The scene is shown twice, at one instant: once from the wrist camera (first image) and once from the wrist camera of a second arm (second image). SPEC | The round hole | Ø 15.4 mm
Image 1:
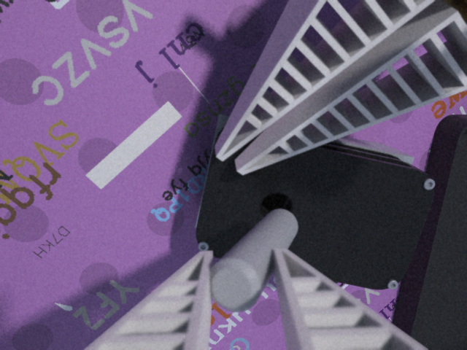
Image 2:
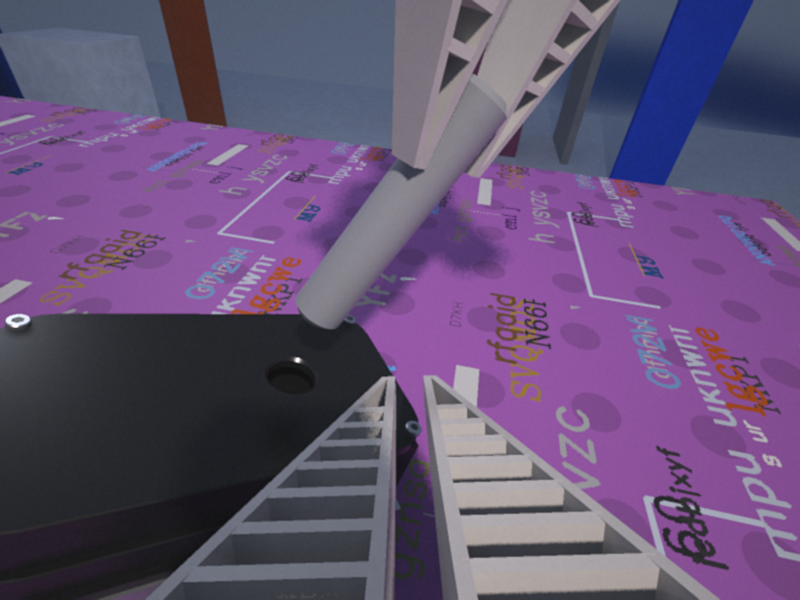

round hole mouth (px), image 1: [276, 208]
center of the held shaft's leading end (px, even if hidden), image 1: [281, 224]
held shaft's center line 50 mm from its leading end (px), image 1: [253, 259]
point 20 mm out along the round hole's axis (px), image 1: [280, 223]
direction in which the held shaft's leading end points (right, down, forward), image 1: [0.29, -0.11, 0.95]
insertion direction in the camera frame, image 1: [0.00, -0.27, 0.96]
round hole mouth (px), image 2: [292, 374]
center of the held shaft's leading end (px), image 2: [314, 315]
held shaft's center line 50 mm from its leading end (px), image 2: [422, 176]
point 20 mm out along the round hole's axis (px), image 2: [306, 326]
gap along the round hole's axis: 25 mm
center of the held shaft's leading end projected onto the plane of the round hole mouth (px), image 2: [295, 378]
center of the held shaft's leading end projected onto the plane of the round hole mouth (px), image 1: [275, 205]

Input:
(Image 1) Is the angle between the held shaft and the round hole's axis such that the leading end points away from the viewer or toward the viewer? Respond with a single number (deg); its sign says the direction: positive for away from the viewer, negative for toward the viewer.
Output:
13.3

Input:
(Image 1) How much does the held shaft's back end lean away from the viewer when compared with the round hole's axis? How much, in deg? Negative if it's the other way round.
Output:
-13.3

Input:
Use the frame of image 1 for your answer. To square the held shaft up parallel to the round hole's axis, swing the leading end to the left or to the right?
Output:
left

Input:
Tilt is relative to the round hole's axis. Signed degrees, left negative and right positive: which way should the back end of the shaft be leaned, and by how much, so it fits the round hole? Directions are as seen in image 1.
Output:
+13.5°

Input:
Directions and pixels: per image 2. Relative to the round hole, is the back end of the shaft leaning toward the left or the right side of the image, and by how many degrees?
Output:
Toward the right side, 18.5 degrees

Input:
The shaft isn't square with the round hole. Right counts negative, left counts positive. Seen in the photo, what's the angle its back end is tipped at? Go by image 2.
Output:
-18.5°

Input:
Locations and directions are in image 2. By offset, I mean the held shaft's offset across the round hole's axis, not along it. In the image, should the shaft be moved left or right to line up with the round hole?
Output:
Left
